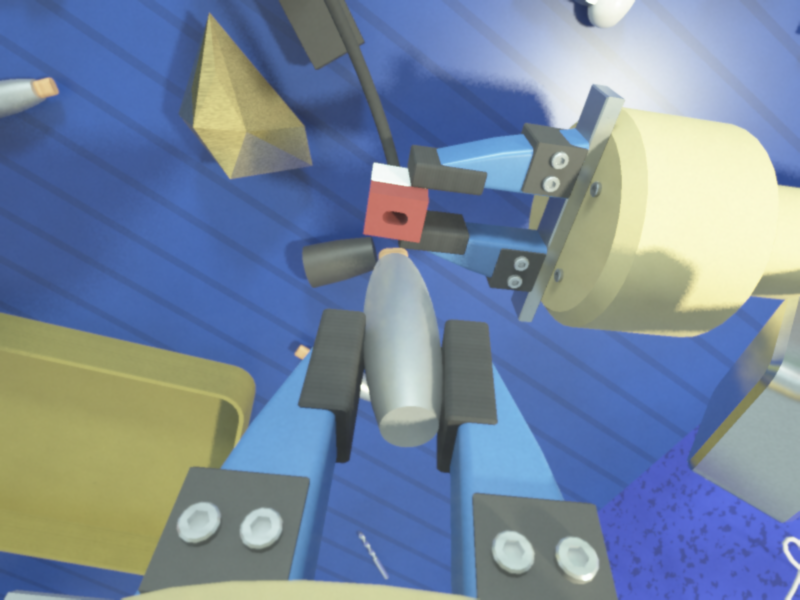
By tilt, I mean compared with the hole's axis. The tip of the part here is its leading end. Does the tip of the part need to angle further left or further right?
Further right
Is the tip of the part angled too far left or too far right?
Too far left
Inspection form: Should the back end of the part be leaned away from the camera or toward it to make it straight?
The back end should be leaned 5° away from the camera.
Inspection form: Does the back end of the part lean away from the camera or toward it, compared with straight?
The back end leans 5° toward the camera.
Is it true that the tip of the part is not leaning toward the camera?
Yes
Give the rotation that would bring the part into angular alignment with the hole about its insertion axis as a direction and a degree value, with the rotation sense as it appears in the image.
clockwise 12 deg
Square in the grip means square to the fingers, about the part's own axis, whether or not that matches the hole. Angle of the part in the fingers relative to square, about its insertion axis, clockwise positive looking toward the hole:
-6°
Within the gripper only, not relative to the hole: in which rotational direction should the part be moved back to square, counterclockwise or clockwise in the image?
Clockwise
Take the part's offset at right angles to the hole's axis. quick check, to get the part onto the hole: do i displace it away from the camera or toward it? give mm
away from the camera, 4.5 mm
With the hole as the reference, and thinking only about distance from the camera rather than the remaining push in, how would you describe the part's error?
Closer to the camera than the target
